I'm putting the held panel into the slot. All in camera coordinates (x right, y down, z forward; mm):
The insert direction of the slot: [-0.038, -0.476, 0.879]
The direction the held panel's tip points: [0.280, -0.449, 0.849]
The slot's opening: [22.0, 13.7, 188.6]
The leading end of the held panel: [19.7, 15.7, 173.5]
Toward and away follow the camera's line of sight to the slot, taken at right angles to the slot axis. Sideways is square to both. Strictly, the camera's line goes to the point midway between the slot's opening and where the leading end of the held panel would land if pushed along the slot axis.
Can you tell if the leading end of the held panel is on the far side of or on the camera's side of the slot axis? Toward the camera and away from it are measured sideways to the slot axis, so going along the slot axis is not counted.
Camera's side
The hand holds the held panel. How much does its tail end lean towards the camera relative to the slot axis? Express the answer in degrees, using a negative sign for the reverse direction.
5.5
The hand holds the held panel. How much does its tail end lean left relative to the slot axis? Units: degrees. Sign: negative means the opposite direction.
17.6
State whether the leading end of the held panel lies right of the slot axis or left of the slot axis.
Left
